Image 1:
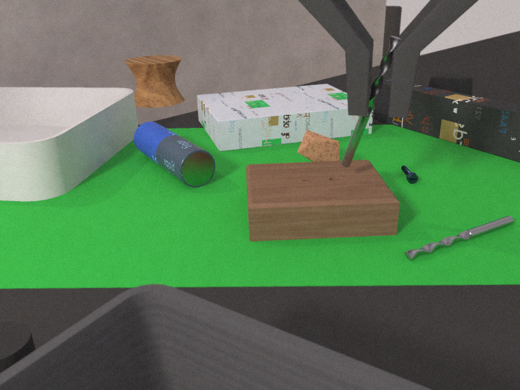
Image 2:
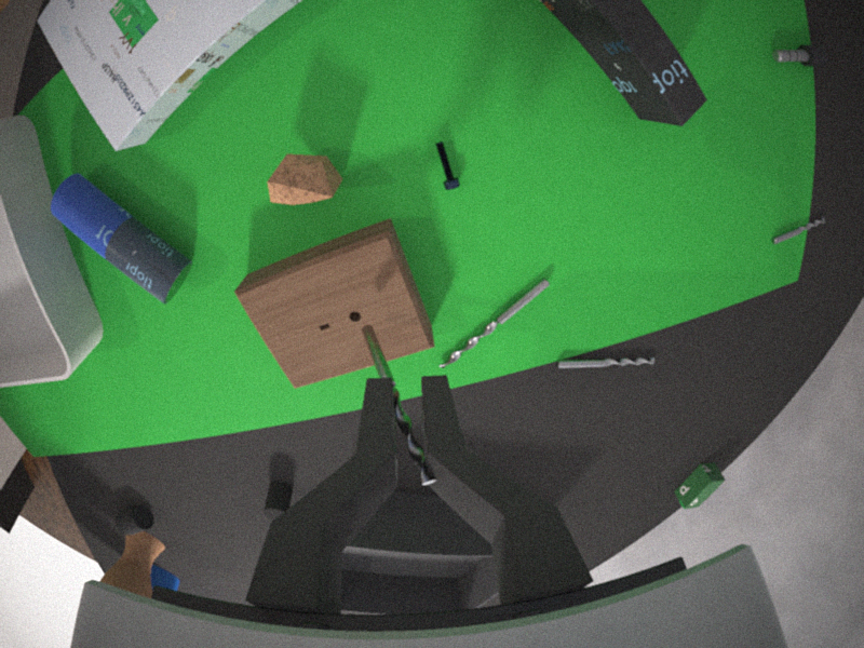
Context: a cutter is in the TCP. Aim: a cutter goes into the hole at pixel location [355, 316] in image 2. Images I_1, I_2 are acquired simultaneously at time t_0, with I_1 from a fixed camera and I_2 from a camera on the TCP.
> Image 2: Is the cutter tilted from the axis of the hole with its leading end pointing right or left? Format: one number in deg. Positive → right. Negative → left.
-19
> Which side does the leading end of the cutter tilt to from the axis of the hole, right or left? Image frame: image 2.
left
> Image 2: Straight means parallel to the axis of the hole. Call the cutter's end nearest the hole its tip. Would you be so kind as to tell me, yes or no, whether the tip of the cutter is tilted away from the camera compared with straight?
No
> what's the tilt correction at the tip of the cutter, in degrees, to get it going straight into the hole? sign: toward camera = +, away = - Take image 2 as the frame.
-8°
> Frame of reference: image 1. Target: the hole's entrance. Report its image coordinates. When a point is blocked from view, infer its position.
[333, 179]
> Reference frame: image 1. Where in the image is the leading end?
[345, 165]
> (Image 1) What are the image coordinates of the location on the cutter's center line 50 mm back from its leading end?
[385, 63]
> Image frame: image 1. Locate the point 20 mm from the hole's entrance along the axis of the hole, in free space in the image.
[335, 137]
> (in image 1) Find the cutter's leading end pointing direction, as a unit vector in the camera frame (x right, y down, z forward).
[-0.21, 0.75, 0.62]
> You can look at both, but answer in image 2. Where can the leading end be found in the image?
[367, 328]
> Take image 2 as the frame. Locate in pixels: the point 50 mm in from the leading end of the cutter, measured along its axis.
[415, 449]
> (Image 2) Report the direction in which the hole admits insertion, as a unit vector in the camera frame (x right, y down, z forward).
[-0.07, -0.51, 0.86]
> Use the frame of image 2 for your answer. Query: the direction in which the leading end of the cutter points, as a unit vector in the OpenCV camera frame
[-0.36, -0.63, 0.69]
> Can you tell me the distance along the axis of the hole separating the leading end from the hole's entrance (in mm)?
7.6 mm
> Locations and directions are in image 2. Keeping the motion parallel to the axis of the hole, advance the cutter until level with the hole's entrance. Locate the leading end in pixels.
[368, 317]
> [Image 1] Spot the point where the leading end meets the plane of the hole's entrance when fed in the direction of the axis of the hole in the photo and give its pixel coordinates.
[344, 180]
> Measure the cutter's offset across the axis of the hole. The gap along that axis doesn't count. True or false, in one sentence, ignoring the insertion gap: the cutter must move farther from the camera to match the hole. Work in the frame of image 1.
True, it must move farther from the camera.
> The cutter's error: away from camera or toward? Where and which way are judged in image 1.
Toward the camera.
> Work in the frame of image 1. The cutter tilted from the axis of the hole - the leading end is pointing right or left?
left
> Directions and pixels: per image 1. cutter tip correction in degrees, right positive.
16
